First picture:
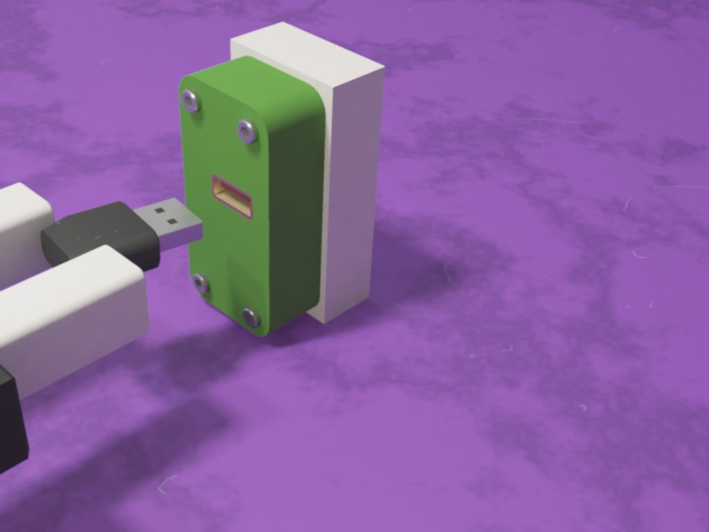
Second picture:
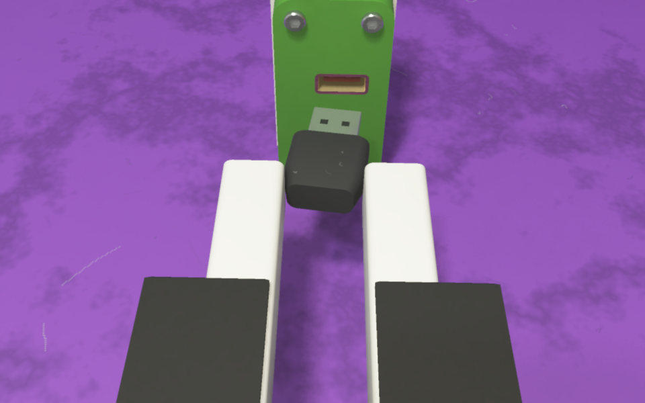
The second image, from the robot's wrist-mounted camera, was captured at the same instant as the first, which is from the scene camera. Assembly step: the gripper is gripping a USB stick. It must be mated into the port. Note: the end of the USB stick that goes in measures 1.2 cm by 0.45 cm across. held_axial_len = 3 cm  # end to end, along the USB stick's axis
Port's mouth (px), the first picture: [232, 196]
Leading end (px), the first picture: [189, 217]
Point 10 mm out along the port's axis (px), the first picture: [196, 212]
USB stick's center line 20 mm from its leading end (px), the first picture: [105, 243]
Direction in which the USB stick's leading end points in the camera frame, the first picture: [0.78, -0.30, 0.55]
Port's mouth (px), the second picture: [341, 84]
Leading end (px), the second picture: [337, 115]
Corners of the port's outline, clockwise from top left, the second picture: [318, 76], [365, 77], [364, 92], [318, 91]
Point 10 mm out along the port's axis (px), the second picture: [341, 108]
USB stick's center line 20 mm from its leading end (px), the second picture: [326, 168]
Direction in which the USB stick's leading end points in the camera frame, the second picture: [0.14, -0.69, 0.71]
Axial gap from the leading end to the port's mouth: 11.3 mm
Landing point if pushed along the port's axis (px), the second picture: [337, 87]
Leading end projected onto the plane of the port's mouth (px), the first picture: [229, 199]

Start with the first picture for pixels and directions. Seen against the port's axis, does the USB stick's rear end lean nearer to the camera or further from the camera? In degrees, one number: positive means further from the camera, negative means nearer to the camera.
+4.2

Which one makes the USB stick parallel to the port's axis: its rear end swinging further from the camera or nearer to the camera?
Nearer

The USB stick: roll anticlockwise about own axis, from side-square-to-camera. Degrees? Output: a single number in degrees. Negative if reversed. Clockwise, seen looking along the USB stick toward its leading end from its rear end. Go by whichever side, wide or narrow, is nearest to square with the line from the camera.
-35.3

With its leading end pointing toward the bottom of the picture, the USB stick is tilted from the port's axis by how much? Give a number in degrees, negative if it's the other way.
+6.6

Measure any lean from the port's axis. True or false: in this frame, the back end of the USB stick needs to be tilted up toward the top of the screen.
False

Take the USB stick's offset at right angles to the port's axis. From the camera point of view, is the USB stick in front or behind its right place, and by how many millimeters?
Behind, 1.6 mm

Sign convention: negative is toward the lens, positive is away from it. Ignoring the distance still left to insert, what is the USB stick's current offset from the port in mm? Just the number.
1.6

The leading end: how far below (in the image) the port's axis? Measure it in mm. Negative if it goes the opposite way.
+0.3

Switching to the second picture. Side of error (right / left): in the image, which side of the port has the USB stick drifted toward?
Left

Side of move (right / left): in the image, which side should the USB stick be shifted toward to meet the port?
Right

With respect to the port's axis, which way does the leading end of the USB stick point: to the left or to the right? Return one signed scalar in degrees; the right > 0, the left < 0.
+7.4

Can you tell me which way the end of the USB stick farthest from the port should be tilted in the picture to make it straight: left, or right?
Right
